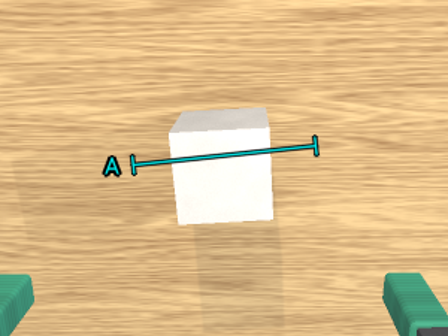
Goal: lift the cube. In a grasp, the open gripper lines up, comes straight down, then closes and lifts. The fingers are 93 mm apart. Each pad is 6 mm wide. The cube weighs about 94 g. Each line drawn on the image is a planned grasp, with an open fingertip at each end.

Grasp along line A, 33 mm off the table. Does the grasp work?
Yes.
